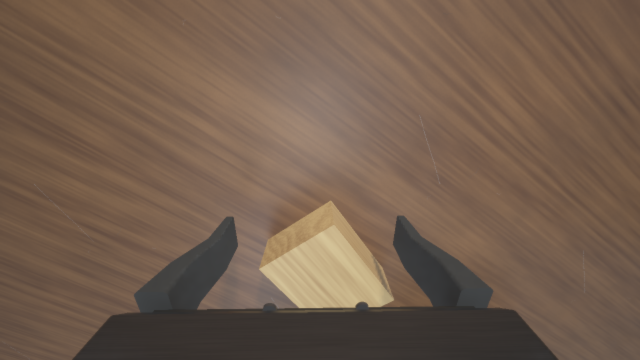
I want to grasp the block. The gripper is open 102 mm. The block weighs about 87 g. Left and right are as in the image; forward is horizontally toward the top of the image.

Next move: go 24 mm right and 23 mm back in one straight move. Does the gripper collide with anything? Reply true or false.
true
